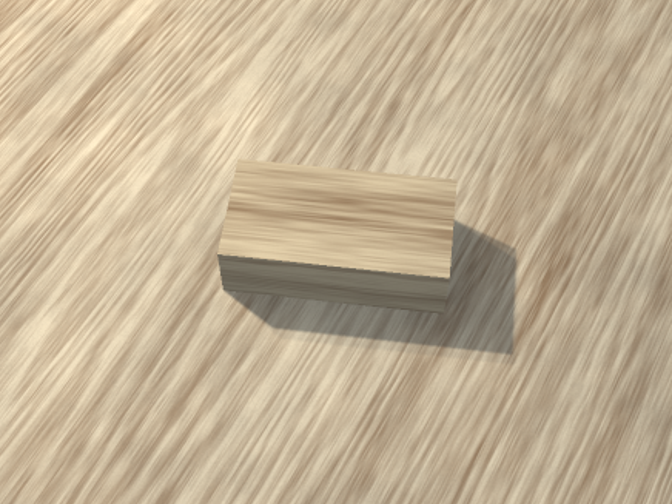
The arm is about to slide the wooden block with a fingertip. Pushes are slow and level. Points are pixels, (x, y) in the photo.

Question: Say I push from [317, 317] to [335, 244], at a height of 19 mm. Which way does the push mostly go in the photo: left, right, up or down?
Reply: up

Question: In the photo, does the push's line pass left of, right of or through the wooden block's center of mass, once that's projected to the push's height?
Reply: Through it

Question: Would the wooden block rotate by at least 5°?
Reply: No.
